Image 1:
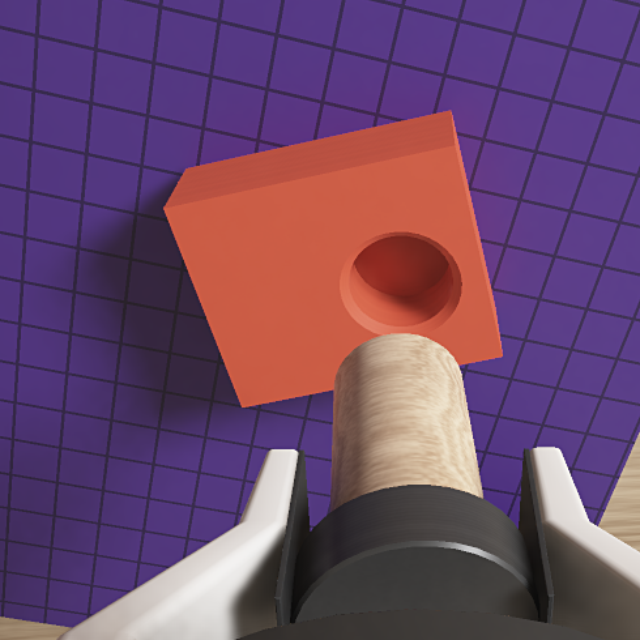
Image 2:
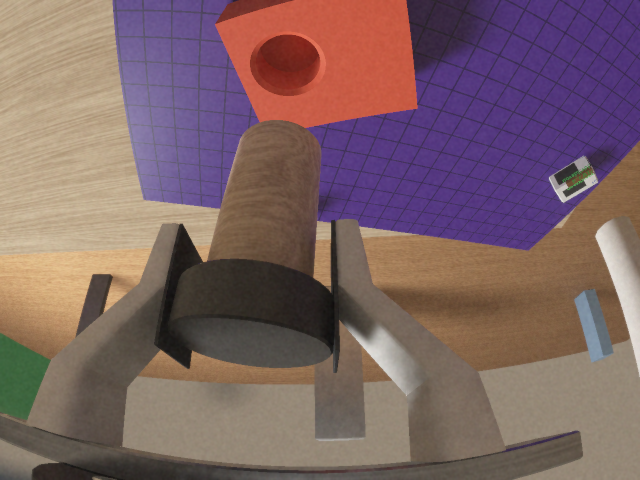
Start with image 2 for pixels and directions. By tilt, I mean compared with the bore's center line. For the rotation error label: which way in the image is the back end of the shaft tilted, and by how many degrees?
Left, 3°
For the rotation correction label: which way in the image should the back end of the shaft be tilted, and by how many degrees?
Right, 3°
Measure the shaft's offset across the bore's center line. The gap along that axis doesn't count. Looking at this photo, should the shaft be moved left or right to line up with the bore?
It should be moved left.
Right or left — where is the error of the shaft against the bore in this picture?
Right
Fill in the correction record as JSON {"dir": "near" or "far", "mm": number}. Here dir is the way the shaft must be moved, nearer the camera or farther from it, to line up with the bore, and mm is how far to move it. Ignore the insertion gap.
{"dir": "near", "mm": 4}
